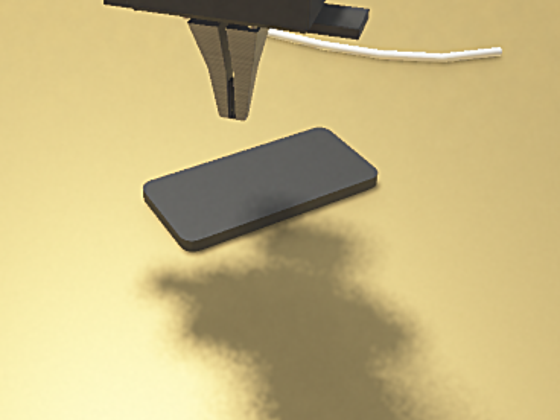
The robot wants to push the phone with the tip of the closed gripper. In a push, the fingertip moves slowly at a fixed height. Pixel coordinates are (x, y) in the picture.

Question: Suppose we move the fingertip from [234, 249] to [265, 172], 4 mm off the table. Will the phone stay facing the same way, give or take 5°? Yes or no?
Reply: No
